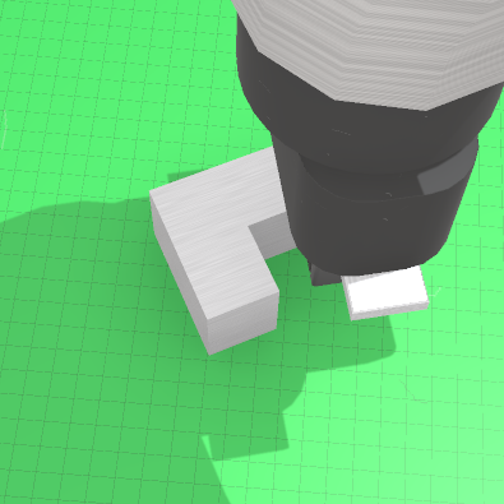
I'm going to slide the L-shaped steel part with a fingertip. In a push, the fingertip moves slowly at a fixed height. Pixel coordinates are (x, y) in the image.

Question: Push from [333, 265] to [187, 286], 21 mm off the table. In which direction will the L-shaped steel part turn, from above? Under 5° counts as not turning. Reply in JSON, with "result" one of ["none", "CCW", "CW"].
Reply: {"result": "CW"}
